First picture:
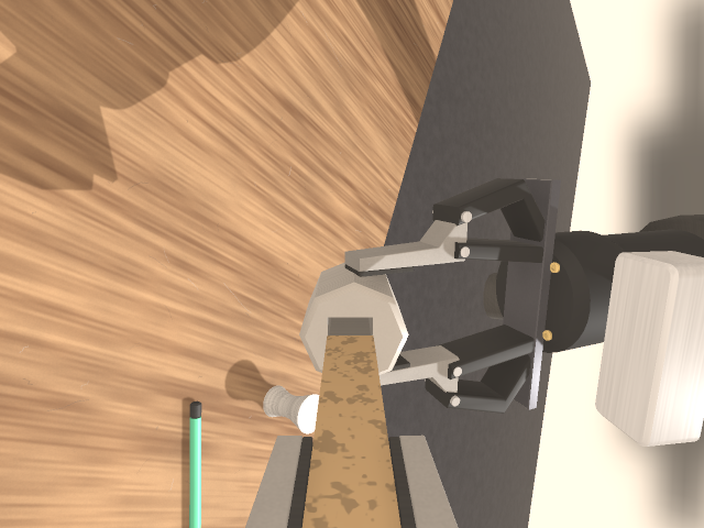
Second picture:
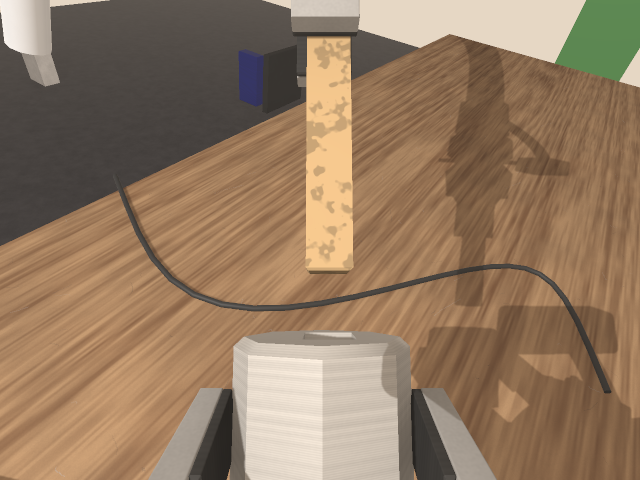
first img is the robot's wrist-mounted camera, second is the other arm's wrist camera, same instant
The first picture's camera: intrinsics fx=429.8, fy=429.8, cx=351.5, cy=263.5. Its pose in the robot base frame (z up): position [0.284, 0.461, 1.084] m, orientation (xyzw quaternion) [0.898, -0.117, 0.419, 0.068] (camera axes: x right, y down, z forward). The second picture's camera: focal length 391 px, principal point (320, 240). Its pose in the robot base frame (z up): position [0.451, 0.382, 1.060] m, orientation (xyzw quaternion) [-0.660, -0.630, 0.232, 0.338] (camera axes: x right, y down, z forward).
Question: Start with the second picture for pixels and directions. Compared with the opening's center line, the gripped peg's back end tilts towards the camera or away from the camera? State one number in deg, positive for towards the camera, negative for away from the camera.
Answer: 0

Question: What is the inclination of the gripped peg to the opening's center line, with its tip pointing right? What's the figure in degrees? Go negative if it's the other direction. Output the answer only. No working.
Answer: 0

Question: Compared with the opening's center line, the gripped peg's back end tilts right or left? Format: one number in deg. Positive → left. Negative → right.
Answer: 0
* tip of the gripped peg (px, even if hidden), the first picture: (350, 349)
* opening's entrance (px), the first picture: (350, 332)
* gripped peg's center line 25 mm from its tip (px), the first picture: (350, 386)
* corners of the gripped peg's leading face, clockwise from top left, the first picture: (329, 336), (371, 336), (371, 362), (329, 362)
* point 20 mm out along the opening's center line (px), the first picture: (350, 355)
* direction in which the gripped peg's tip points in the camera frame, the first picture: [-0.01, -0.22, 0.97]
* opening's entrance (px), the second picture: (328, 335)
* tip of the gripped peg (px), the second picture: (328, 272)
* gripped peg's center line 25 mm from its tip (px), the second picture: (328, 175)
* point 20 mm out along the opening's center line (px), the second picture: (328, 254)
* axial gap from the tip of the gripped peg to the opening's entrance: 15.5 mm
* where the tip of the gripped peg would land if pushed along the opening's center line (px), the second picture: (328, 335)
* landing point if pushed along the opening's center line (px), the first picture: (350, 332)
